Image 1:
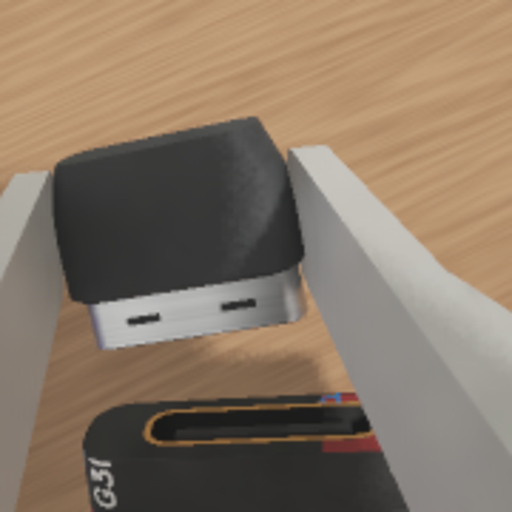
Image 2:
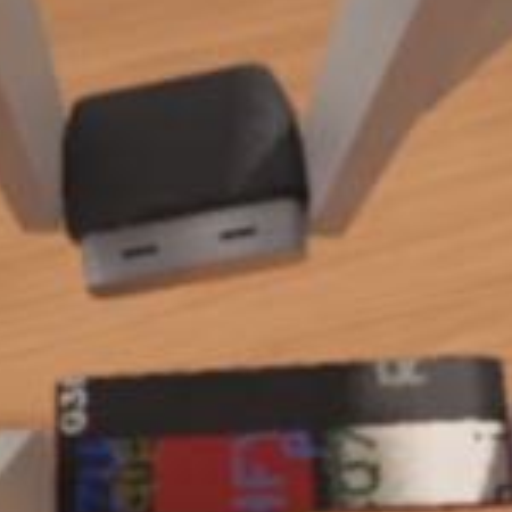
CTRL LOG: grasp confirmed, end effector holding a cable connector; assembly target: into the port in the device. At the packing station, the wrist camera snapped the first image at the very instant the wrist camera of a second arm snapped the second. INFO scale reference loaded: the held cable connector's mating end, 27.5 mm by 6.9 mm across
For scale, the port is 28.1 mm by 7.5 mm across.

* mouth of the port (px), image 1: (261, 423)
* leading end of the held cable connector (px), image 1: (200, 327)
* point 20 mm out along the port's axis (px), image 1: (238, 267)
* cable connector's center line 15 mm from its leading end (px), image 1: (172, 211)
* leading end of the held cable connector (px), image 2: (197, 275)
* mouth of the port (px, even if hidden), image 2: (250, 377)
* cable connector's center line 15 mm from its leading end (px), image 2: (182, 163)
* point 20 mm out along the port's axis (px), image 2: (243, 215)
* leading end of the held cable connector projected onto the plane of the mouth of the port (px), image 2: (201, 380)
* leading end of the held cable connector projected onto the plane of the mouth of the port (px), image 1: (214, 425)

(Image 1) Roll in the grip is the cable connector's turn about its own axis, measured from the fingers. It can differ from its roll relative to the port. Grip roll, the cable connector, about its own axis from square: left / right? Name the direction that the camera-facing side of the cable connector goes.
left

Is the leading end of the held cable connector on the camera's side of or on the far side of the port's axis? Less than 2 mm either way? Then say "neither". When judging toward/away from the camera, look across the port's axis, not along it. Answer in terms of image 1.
neither

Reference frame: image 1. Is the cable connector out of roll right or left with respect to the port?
left

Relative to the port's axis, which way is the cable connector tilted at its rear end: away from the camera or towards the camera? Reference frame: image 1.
away

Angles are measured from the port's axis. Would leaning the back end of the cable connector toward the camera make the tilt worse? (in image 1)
No

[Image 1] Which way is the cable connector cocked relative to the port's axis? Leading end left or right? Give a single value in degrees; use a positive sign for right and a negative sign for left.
5

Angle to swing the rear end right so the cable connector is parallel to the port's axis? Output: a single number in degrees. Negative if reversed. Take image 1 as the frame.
5
